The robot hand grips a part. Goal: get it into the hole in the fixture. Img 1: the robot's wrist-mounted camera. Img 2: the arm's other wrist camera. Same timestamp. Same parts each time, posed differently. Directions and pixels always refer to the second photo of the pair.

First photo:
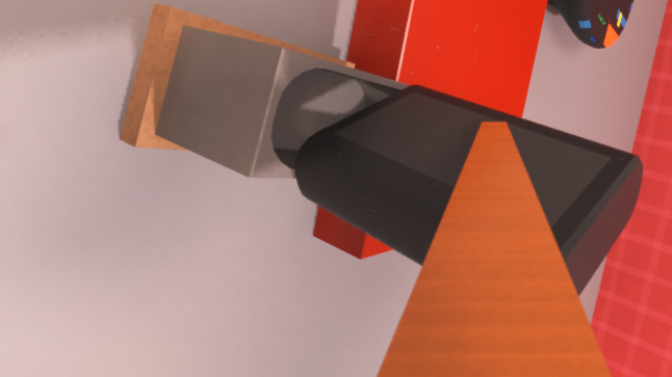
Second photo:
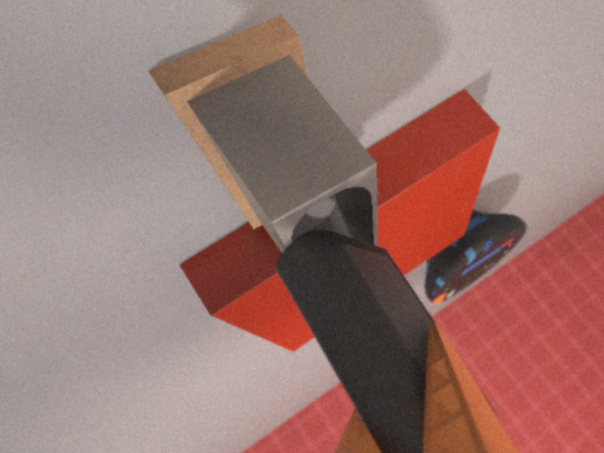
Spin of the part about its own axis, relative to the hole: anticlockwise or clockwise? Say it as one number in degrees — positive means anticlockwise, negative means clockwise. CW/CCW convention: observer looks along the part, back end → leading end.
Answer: 33
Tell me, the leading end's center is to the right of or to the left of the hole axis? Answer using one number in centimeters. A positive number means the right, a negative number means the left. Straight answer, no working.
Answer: -0.26
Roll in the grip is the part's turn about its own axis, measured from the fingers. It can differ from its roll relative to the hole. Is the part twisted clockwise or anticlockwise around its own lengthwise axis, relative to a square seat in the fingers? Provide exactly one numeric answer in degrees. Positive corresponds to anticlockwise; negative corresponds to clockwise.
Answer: 2
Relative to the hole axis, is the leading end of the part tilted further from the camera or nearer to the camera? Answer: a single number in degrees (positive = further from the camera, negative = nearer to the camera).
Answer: 2
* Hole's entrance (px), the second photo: [339, 246]
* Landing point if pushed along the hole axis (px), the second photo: [334, 253]

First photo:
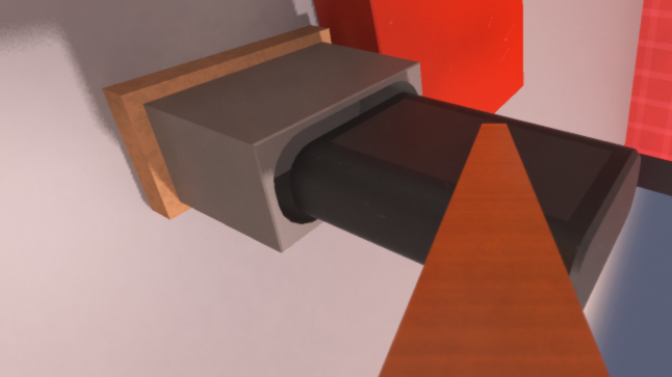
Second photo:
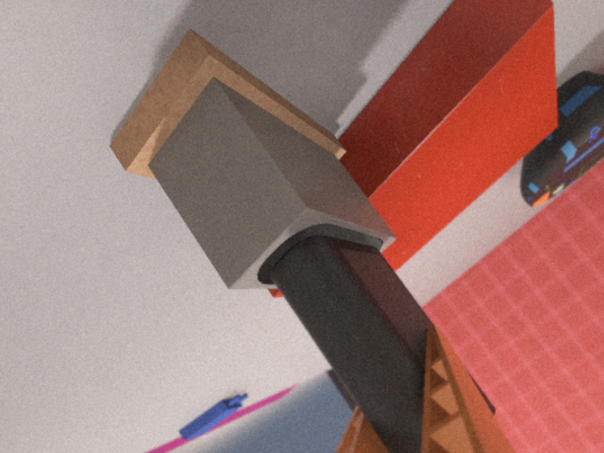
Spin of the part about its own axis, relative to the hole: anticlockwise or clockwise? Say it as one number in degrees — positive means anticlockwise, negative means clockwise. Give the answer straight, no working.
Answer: 0
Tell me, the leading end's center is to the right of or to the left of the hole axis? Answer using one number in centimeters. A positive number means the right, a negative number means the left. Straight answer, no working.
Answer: 0.00
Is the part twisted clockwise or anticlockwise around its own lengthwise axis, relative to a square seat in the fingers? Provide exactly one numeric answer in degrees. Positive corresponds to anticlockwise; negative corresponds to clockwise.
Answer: 0
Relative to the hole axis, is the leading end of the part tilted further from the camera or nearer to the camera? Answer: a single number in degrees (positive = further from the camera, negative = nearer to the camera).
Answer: 0
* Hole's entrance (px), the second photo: [330, 259]
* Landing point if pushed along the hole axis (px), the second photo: [330, 259]

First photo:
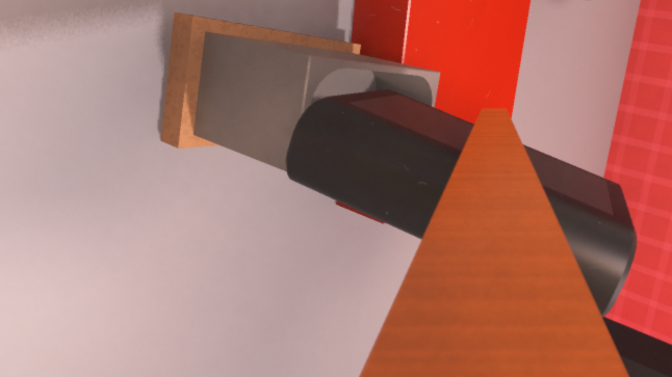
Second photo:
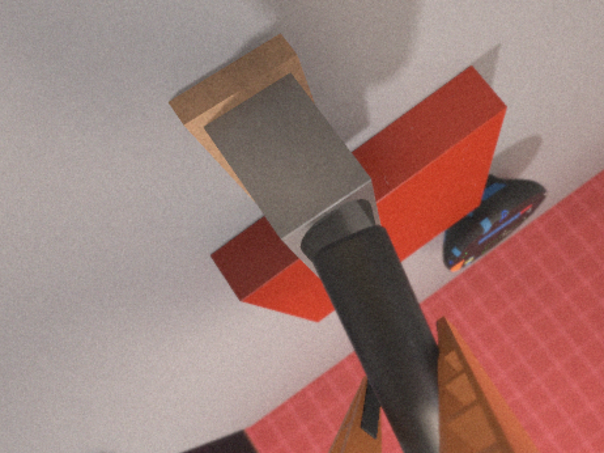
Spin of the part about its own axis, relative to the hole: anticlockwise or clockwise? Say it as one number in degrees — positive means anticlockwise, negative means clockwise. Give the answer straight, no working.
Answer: 0
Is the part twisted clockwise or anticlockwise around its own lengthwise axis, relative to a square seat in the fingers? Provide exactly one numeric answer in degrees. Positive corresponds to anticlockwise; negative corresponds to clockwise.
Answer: -21
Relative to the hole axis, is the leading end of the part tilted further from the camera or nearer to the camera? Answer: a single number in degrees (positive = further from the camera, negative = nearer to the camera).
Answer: -16
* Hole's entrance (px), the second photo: [346, 245]
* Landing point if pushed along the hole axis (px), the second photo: [329, 218]

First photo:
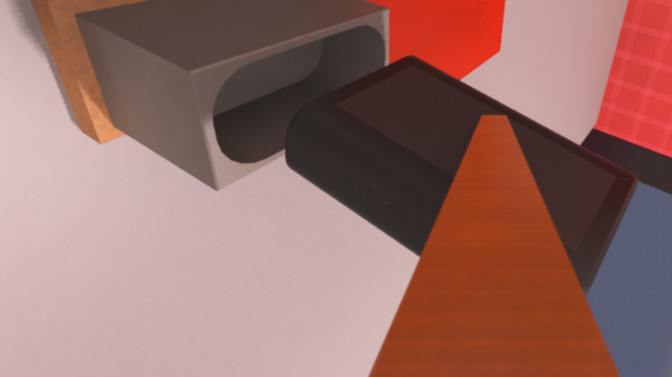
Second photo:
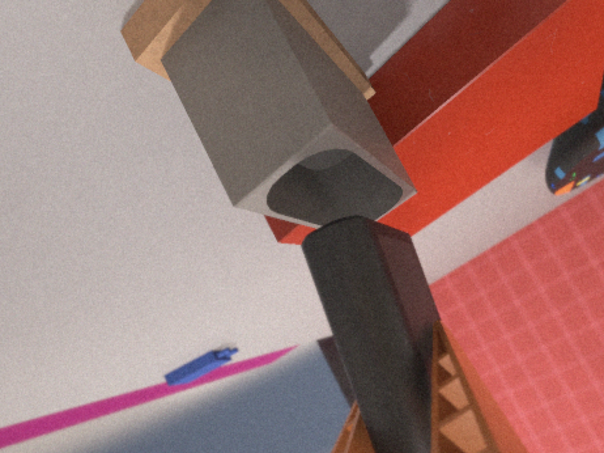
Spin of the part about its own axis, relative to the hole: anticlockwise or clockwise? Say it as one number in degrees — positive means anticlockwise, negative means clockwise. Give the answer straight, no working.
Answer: 0
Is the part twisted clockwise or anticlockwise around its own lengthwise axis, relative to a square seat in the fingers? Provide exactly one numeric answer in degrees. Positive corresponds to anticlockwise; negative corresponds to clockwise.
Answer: 0
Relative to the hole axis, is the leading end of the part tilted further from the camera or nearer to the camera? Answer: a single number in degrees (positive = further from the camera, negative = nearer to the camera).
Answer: -4
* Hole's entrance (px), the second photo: [345, 198]
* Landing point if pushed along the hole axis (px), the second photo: [345, 206]
